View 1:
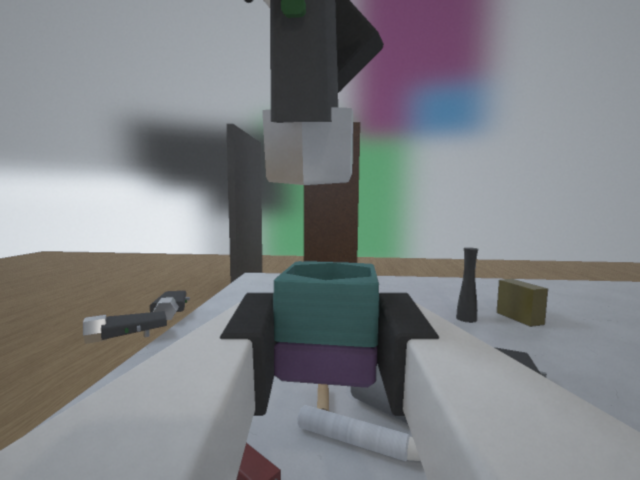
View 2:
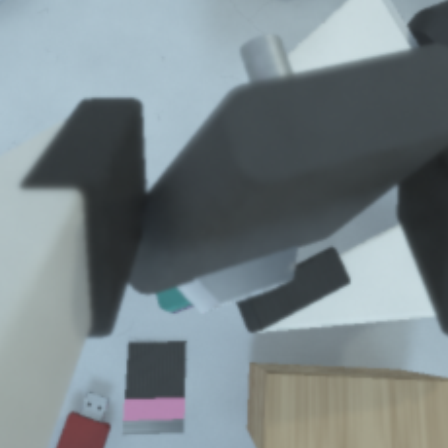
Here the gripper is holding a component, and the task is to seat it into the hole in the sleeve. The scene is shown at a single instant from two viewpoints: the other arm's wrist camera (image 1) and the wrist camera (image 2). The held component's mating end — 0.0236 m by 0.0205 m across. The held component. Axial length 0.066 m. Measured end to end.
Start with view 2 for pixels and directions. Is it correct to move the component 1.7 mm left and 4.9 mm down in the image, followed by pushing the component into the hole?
Not yet. That move goes the wrong way. Swing the component's tail end 11° left and 4° down in the image, pivoting on its tip. Shift the component 1.7 mm left and 4.9 mm up in the image. Then push it straight in.
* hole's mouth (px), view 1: (330, 270)
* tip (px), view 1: (311, 179)
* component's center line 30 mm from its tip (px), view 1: (308, 48)
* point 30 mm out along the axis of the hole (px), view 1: (331, 154)
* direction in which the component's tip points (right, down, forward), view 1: [0.01, 0.96, 0.29]
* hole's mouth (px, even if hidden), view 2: (209, 231)
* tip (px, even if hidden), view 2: (216, 242)
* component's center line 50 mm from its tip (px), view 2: (304, 158)
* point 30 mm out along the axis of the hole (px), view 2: (207, 207)
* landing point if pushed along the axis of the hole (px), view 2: (216, 255)
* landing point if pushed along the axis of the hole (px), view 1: (310, 269)
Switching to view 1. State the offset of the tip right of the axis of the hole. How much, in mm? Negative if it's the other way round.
-5.2
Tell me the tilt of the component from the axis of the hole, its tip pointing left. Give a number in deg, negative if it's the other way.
-1
